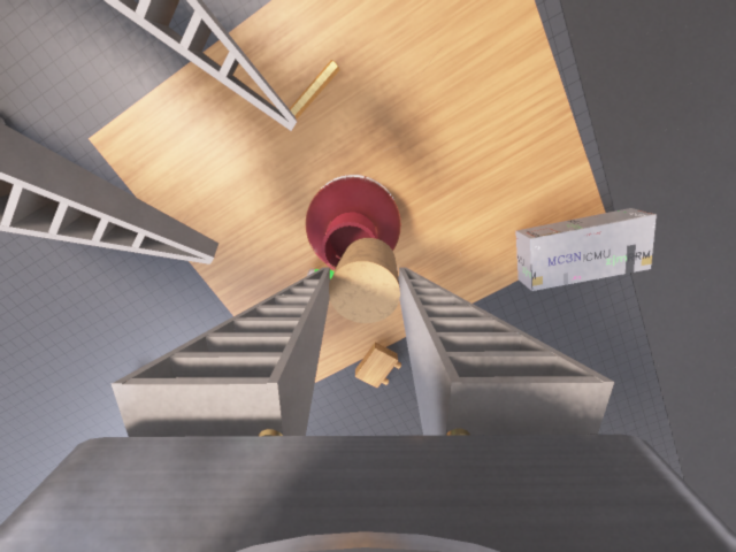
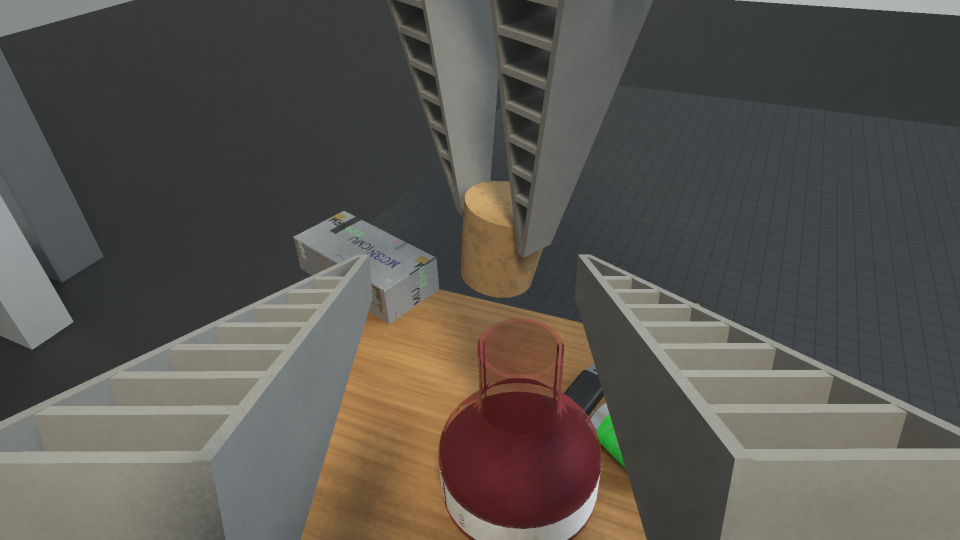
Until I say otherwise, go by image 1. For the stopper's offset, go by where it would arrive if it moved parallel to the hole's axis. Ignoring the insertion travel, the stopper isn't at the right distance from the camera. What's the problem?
It's too close to the camera.
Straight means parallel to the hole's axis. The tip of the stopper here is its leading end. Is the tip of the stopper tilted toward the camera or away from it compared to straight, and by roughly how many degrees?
Toward the camera, 8°
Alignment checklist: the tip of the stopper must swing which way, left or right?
left
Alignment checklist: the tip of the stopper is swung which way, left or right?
right
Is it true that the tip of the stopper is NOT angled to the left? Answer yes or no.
yes
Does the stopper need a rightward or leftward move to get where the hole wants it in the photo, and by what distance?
Leftward, 11.7 mm
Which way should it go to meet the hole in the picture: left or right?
Left
